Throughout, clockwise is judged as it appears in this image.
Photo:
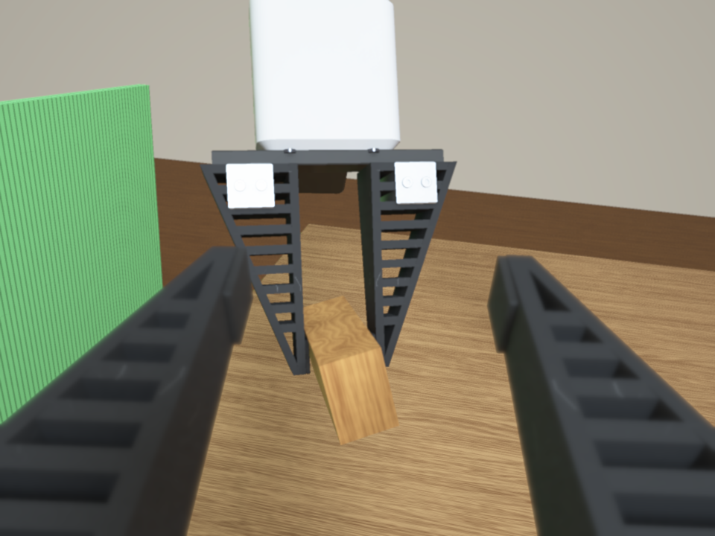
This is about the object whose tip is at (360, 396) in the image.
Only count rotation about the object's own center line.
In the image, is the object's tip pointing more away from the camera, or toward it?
Toward

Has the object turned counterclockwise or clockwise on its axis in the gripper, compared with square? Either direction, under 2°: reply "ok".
Counterclockwise

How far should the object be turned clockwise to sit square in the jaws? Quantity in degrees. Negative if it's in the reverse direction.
13
